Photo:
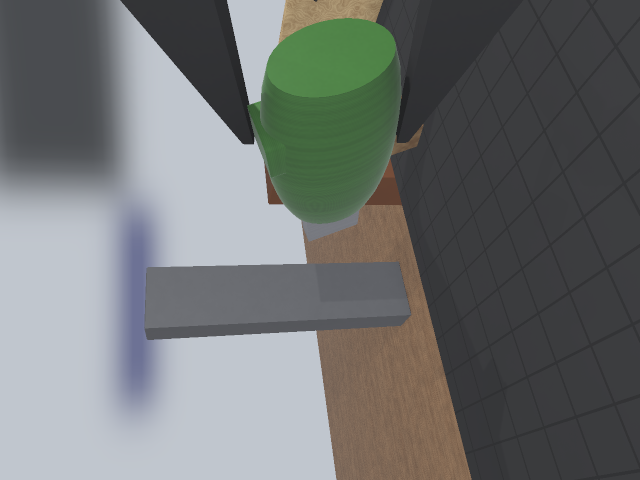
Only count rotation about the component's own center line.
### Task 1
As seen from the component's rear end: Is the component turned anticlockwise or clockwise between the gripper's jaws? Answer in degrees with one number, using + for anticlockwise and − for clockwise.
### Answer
21

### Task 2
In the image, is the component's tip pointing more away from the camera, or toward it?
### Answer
Away

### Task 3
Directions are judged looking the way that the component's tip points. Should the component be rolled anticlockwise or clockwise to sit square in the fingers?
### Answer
Clockwise

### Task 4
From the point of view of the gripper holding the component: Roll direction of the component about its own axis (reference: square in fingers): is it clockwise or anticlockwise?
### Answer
Anticlockwise

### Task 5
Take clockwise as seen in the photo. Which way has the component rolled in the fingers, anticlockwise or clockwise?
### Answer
Anticlockwise
